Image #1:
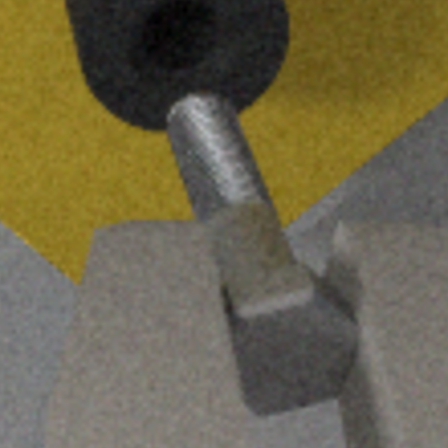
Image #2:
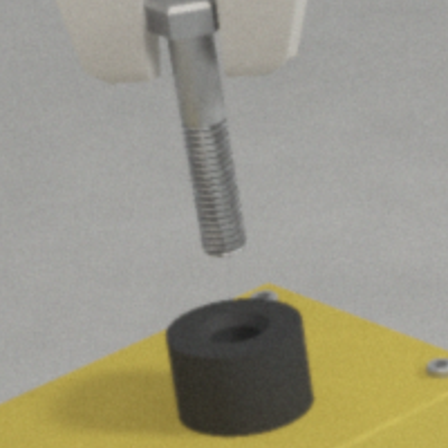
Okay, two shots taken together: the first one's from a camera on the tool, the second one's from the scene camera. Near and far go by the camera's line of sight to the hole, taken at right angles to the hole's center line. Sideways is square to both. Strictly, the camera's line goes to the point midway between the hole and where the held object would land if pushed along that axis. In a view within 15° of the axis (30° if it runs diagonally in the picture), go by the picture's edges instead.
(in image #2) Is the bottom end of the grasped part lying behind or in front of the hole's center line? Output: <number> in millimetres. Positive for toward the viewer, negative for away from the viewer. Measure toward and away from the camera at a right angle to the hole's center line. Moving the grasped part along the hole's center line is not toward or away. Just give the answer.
-2

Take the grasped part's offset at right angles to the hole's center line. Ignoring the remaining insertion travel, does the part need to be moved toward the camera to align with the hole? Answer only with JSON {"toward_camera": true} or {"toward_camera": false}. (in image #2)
{"toward_camera": true}

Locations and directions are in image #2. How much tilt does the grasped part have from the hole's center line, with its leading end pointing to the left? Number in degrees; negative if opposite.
0

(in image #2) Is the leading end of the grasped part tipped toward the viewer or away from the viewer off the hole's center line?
Away

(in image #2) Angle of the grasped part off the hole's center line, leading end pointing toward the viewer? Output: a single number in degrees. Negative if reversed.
-3

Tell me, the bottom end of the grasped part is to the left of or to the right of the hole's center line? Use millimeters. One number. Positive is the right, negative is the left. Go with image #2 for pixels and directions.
0
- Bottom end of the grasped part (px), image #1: (200, 122)
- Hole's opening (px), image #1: (183, 41)
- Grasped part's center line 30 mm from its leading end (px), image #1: (271, 313)
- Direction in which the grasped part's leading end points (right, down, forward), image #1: [0.00, -0.51, 0.86]
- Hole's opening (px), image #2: (234, 327)
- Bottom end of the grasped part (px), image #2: (224, 247)
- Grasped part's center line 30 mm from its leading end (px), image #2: (190, 35)
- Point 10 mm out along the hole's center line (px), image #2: (223, 258)
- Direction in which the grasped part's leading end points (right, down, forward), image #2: [0.05, 0.84, 0.54]
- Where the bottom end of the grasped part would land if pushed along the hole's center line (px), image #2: (236, 320)
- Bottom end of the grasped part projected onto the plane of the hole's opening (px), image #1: (181, 62)
